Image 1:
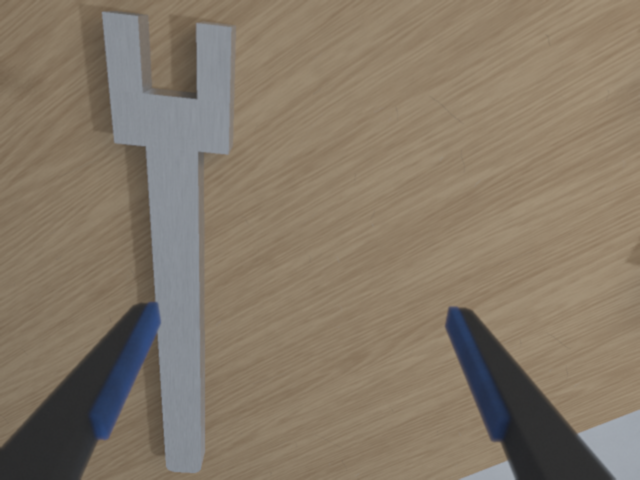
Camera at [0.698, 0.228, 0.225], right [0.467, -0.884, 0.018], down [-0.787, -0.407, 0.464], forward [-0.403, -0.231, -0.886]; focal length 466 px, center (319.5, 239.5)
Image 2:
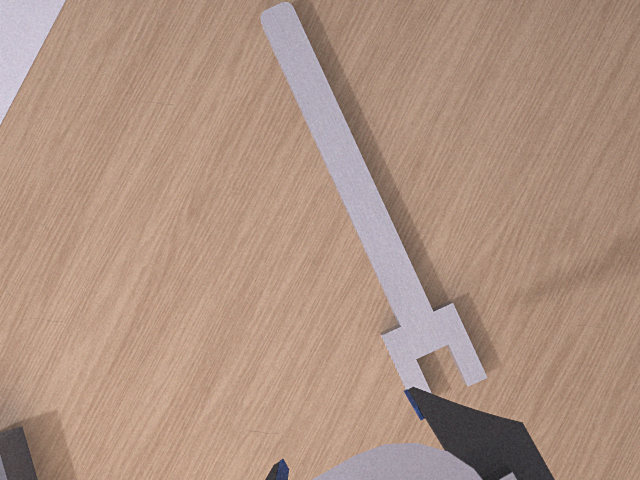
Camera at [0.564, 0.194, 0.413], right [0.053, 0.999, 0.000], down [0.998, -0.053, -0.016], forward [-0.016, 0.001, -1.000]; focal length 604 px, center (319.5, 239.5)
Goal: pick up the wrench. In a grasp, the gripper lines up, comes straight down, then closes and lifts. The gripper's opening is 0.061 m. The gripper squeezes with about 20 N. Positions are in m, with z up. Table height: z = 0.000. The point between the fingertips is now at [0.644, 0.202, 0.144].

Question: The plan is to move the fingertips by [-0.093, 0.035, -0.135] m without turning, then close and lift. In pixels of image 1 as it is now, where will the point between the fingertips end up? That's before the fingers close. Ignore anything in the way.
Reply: [169, 262]

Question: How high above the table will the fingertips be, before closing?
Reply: 0.009 m

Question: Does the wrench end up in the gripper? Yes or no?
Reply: Yes

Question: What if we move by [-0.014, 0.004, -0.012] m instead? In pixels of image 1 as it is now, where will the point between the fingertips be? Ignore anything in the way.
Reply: [265, 319]

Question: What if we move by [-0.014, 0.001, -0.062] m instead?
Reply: [285, 232]

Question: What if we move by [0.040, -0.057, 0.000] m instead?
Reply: [635, 276]
